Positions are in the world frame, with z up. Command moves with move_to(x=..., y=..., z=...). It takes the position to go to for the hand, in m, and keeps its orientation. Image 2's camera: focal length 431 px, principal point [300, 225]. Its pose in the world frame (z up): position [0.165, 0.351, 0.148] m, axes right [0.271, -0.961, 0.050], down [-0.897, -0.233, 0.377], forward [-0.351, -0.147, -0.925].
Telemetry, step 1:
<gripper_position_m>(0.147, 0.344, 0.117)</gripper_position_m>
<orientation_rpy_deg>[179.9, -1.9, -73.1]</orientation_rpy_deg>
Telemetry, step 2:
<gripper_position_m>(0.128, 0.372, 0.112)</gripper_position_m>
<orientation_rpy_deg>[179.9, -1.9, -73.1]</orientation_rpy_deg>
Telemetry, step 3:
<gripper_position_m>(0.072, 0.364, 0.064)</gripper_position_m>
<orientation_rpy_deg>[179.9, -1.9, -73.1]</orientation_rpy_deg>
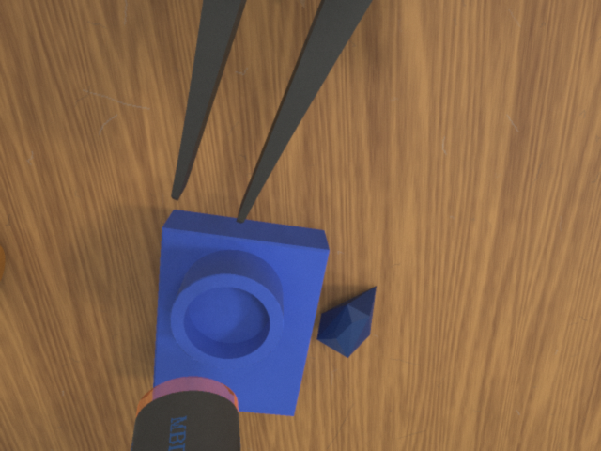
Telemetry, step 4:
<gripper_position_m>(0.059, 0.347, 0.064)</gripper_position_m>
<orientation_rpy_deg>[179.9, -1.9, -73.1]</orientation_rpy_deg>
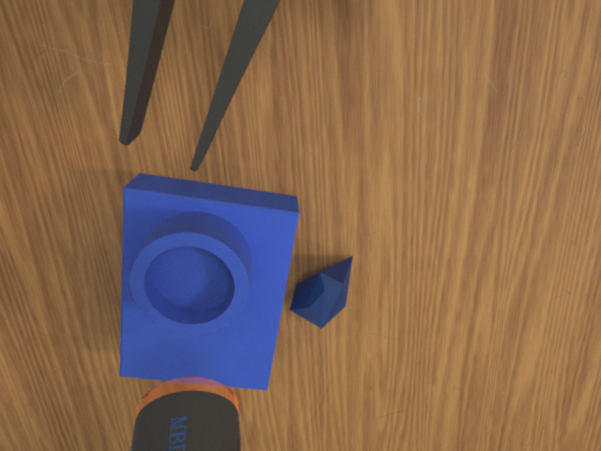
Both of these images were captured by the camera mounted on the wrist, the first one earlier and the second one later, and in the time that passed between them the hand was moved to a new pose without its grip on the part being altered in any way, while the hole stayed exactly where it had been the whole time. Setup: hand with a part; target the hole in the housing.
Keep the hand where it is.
move_to(x=0.059, y=0.347, z=0.064)

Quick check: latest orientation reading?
[179.9, -1.9, -73.1]

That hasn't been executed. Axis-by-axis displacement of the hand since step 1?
(-0.088, 0.003, -0.053)
